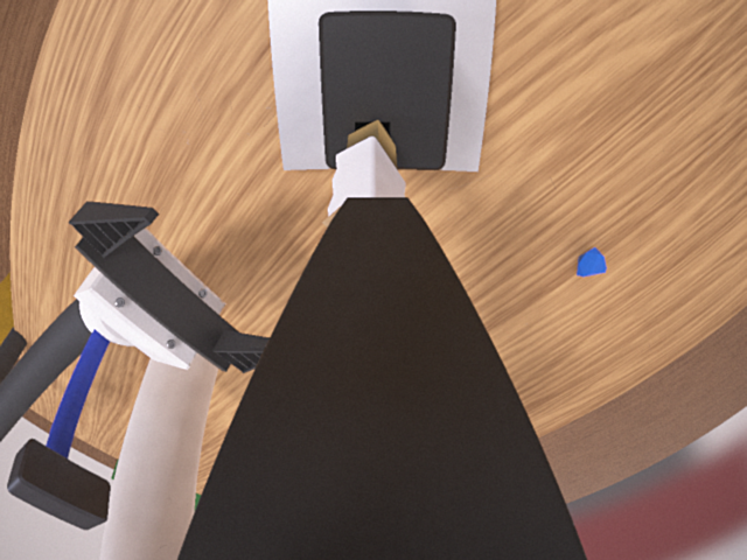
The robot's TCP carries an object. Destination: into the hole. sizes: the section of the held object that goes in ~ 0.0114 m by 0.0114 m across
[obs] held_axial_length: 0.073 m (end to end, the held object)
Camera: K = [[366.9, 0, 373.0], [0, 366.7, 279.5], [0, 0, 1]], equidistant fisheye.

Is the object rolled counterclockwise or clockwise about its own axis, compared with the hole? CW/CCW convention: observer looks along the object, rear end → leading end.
Counterclockwise

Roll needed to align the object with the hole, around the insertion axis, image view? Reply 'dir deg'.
cw 31

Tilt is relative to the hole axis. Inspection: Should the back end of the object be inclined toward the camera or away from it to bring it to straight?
The back end should be inclined 10° toward the camera.

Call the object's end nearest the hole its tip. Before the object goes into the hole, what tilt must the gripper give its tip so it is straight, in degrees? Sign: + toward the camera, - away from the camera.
-10°

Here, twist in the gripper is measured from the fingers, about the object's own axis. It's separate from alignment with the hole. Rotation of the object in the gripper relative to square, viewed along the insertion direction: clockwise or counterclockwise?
Counterclockwise

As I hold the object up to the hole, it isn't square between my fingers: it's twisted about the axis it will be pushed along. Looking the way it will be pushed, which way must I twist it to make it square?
Clockwise
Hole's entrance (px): (372, 138)
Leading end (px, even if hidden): (372, 139)
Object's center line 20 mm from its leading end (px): (371, 171)
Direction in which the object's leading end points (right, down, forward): [0.00, -0.77, 0.64]
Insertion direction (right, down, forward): [0.01, -0.64, 0.77]
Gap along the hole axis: 1 mm
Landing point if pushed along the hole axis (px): (372, 138)
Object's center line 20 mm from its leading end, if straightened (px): (371, 161)
